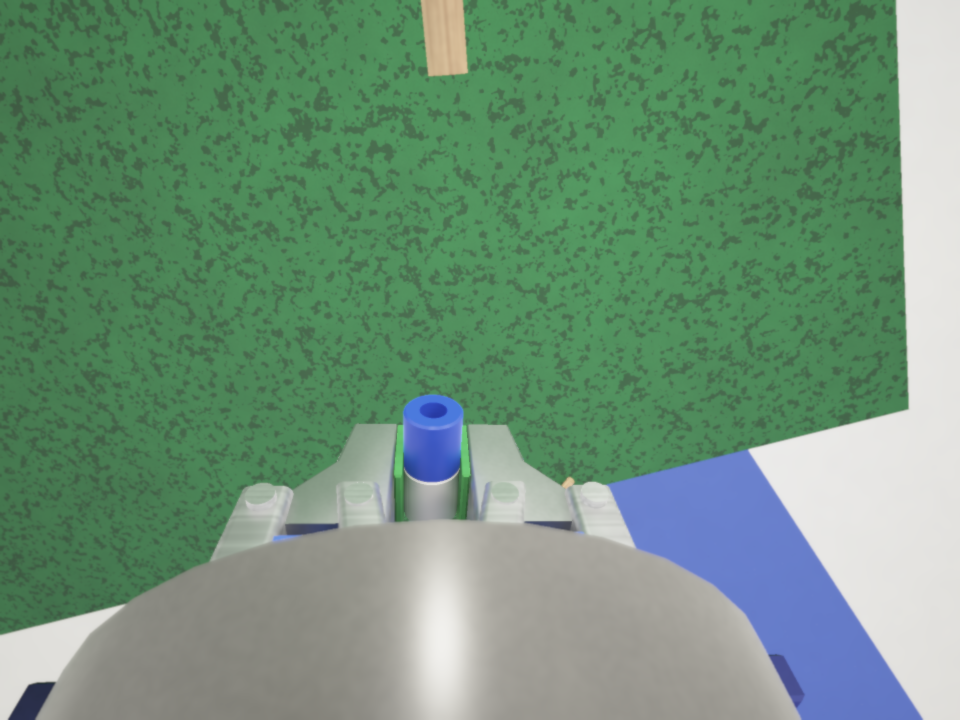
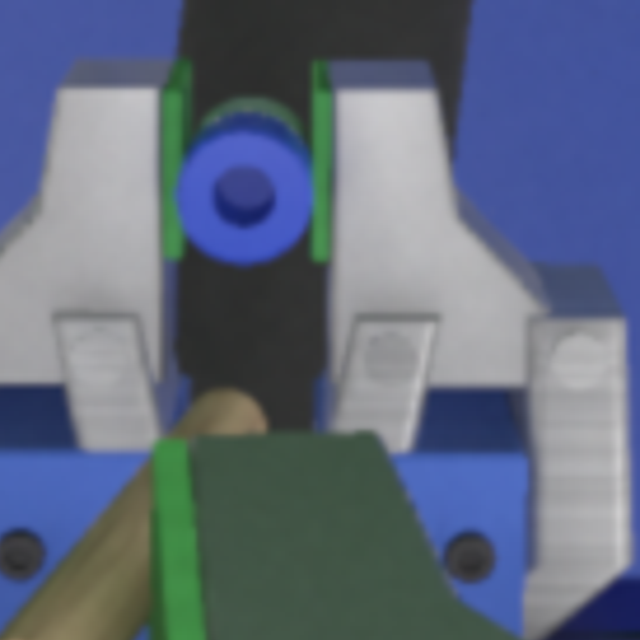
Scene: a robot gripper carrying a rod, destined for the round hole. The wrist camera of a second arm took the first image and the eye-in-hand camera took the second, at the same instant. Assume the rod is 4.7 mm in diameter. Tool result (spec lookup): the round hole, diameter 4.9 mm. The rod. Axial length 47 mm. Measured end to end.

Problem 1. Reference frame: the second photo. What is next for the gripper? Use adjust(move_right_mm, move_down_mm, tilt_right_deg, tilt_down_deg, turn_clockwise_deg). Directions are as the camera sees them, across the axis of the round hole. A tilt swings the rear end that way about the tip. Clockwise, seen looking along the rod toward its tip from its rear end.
adjust(-0.3, -5.7, 8, 1, 0)
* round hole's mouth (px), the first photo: (433, 410)
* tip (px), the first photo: (448, 74)
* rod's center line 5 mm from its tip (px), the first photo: (444, 25)
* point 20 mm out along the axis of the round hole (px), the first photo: (436, 306)
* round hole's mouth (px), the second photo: (244, 196)
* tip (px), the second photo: (225, 430)
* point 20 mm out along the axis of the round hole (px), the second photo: (236, 237)
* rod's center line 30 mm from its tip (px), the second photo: (113, 578)
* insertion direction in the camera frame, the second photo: [-0.01, -0.13, 0.99]
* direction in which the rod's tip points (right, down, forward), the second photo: [0.13, -0.12, 0.98]
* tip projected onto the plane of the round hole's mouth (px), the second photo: (248, 270)
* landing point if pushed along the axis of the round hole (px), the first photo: (435, 429)
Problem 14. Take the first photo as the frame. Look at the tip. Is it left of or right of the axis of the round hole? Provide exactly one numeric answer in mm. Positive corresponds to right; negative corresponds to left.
1
